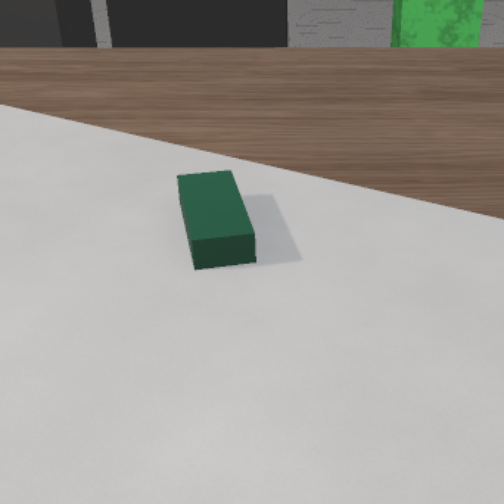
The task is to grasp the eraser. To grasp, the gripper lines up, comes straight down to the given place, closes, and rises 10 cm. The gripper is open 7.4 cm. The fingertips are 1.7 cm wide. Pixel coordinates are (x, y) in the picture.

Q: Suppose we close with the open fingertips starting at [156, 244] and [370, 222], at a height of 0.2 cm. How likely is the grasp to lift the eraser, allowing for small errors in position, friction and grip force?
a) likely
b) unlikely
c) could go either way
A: a
